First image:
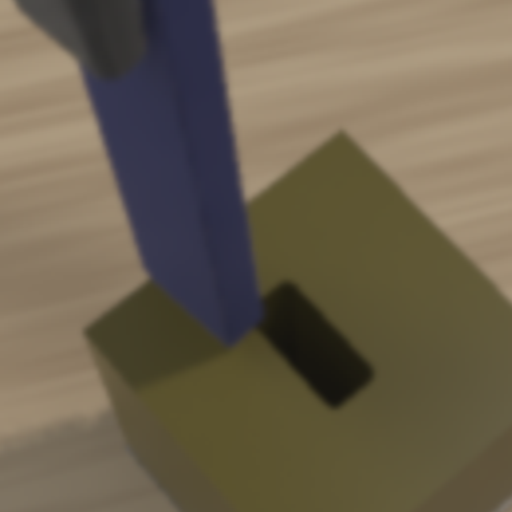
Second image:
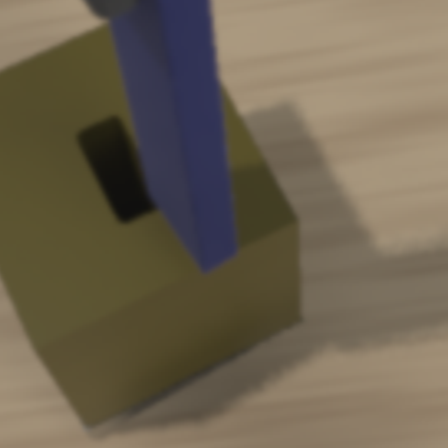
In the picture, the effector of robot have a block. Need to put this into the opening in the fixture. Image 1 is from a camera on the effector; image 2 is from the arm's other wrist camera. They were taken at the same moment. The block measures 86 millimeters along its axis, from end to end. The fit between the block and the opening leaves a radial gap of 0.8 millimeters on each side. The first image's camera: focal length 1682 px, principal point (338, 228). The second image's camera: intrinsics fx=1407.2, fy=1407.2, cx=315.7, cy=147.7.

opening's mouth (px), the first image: (310, 343)
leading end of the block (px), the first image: (202, 292)
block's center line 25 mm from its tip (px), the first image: (183, 210)
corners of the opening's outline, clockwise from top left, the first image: (241, 313), (288, 275), (380, 374), (332, 414)
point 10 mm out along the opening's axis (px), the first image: (309, 314)
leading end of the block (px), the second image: (193, 222)
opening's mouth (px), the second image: (119, 169)
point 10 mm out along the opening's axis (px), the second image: (110, 141)
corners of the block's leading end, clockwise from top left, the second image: (147, 191), (182, 171), (239, 253), (204, 275)
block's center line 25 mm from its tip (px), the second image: (180, 151)
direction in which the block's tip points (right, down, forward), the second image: [-0.02, 0.42, 0.91]
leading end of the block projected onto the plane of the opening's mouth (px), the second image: (193, 226)
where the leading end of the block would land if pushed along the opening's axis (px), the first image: (203, 296)
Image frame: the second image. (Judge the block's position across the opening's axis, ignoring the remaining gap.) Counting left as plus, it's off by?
-8 mm
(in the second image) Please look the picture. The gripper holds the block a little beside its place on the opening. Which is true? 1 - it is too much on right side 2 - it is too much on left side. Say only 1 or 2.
1
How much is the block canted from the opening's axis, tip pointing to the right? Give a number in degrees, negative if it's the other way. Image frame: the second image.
-1
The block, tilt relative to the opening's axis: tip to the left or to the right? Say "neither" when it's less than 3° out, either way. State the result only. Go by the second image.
neither
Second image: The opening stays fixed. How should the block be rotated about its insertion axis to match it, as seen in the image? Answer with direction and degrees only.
clockwise 6 degrees
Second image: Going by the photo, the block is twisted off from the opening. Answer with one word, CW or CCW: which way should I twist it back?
CW
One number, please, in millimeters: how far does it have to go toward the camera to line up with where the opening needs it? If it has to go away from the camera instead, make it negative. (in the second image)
-12 mm
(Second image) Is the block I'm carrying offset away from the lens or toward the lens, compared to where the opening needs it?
It's offset toward the lens.
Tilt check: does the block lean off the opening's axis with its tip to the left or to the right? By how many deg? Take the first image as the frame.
right, 1°
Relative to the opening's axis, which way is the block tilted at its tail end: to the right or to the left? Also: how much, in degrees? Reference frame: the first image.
left, 1°
